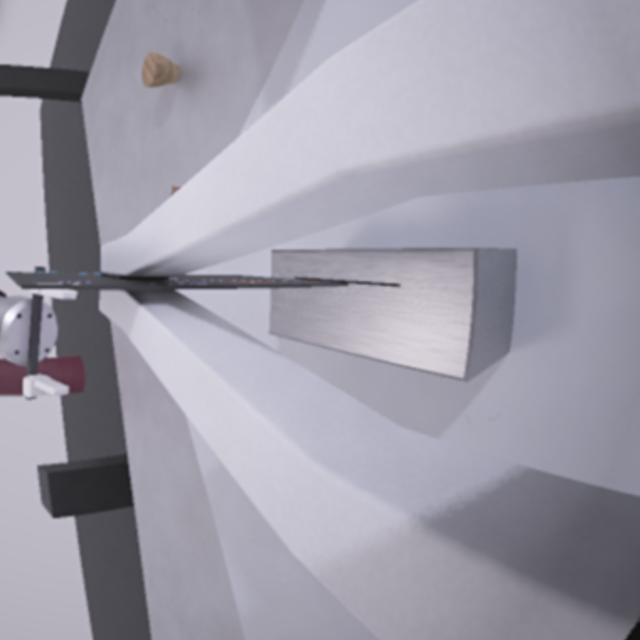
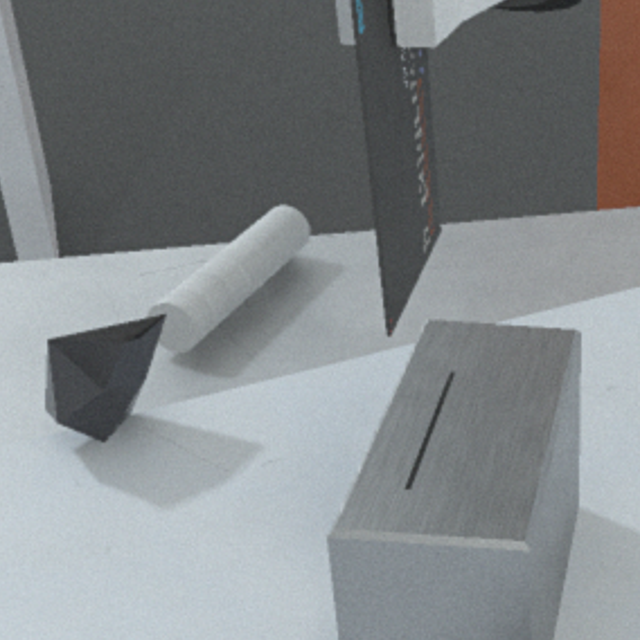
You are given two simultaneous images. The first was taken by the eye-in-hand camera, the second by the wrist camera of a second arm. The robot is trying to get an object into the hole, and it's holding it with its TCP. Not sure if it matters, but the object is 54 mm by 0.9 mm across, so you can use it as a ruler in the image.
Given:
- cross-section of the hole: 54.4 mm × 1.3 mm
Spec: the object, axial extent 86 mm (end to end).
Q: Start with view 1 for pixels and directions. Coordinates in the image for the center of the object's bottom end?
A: (286, 279)
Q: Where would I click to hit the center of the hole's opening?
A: (342, 281)
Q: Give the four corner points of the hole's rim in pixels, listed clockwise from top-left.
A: (296, 276), (398, 283), (398, 287), (296, 279)
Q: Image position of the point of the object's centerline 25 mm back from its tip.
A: (224, 280)
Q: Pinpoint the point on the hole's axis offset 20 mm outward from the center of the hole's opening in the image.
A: (307, 283)
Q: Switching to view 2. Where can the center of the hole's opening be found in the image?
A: (431, 426)
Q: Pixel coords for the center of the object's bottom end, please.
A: (416, 280)
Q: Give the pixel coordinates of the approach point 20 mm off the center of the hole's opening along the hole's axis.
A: (426, 342)
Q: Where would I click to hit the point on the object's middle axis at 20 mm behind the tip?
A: (407, 185)
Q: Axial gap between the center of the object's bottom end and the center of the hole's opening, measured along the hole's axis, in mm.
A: 32.8 mm
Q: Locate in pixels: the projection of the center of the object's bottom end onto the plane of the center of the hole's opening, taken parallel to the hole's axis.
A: (424, 420)
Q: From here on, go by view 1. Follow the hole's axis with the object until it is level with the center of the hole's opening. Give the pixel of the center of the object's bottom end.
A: (346, 276)
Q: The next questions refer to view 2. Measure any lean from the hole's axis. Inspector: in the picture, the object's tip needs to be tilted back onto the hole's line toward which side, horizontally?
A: Left
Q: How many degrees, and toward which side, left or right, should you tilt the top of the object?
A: 2 degrees, right
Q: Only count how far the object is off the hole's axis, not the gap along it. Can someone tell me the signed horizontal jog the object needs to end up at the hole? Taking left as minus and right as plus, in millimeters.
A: +1.4 mm
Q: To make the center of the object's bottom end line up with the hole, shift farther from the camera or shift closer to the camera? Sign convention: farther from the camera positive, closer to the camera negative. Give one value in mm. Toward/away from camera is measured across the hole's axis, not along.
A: -2.7
